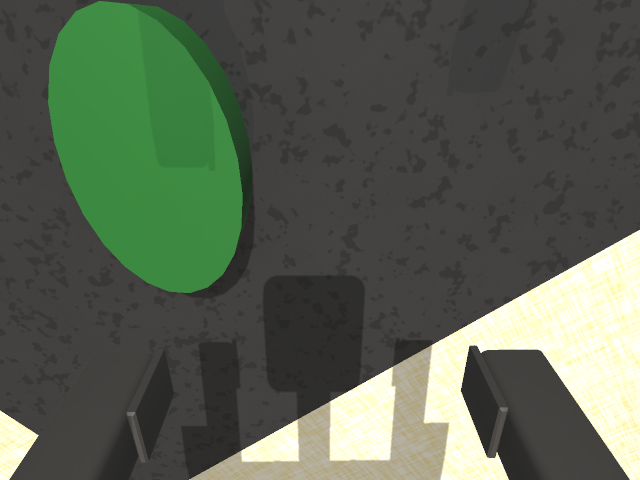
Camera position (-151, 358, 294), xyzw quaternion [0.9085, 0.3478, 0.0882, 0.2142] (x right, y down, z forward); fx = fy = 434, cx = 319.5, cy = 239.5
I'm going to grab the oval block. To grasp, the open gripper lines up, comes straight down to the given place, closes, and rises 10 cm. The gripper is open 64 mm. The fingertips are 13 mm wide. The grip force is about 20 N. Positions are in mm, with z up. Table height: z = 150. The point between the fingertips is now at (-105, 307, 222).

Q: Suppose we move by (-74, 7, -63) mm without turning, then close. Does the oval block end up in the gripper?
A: Yes.

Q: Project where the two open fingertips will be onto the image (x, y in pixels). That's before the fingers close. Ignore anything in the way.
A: (30, 70) and (253, 69)
